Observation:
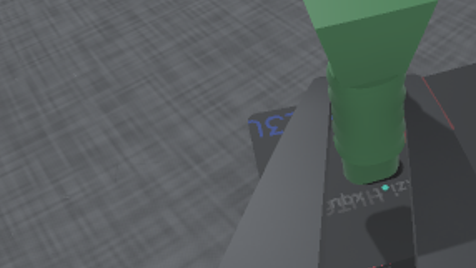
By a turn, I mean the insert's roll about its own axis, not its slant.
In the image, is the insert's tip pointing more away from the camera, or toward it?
away

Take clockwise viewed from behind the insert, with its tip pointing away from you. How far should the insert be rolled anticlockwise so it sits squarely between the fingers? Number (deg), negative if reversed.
-18

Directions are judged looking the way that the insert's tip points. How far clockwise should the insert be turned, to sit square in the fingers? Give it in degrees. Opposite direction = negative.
18
